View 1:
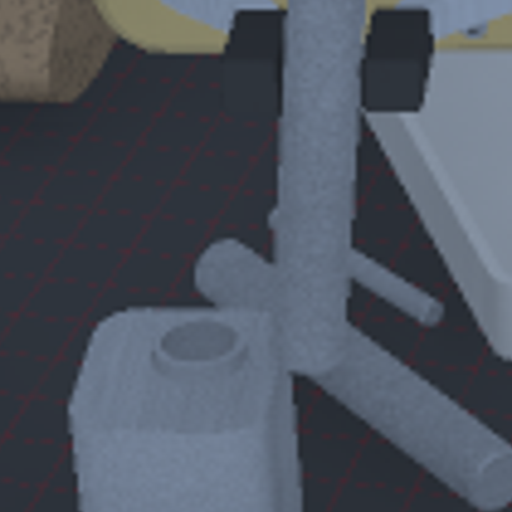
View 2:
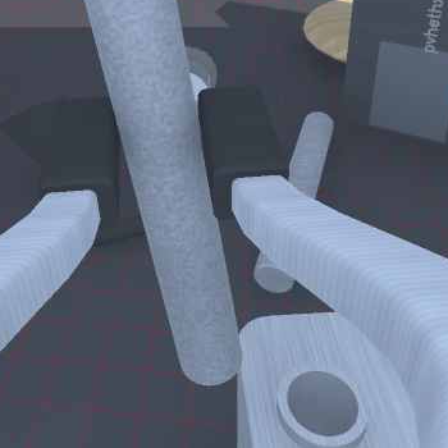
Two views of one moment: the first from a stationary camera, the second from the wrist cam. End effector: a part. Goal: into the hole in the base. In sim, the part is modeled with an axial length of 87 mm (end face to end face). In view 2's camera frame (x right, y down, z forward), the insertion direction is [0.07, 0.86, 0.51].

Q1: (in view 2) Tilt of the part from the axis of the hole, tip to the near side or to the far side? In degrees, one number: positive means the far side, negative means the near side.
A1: -1
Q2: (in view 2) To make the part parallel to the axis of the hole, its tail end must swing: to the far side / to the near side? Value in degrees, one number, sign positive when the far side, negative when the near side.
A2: -1
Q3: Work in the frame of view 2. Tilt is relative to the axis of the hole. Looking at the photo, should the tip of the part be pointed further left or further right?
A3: It should be pointed further left.
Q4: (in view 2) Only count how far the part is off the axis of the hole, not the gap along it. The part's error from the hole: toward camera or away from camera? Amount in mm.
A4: Away from camera, 3.4 mm.
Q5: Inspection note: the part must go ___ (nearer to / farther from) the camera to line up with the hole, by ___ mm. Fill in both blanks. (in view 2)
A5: Nearer to, 3.4 mm
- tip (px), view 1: (306, 354)
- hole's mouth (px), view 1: (199, 340)
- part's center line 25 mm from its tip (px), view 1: (314, 224)
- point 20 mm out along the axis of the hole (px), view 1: (188, 234)
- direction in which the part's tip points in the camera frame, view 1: [-0.06, 0.82, 0.57]
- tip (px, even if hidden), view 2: (211, 359)
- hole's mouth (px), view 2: (322, 402)
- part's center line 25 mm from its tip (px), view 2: (189, 260)
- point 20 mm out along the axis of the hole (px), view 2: (331, 327)
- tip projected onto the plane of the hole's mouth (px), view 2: (212, 369)
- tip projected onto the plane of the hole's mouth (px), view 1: (308, 369)
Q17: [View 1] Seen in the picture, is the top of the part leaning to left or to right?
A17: right
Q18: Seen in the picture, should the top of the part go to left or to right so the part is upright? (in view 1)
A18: left
